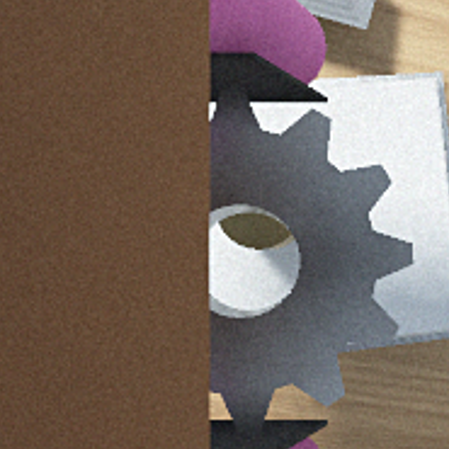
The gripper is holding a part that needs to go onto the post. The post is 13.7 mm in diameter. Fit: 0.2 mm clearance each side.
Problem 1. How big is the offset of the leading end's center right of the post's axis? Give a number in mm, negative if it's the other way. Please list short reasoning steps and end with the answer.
Leading end at (249, 261), post at (258, 209)
Gap along the axis ≈ 29.6 mm
Pushed straight on, it lands at (260, 258)
Its miss has a component of 2.3 px right
Scale that way ≈ 6.12 px/mm
Offset = 2.3 / 6.12 = 0.4 mm
Final answer: 0.4
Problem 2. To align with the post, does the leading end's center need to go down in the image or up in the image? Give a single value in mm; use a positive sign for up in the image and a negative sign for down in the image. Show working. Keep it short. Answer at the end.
Leading end at (249, 261), post at (258, 209)
Gap along the axis ≈ 29.6 mm
Pushed straight on, it lands at (260, 258)
Its miss has a component of 49.1 px down in the image
Scale that way ≈ 5.82 px/mm
Offset = 49.1 / 5.82 = 8.4 mm
Final answer: 8.4
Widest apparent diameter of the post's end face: 84 px
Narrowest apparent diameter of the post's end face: 79 px
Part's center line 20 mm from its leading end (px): (241, 261)
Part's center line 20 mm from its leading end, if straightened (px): (240, 263)
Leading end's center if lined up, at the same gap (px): (246, 202)
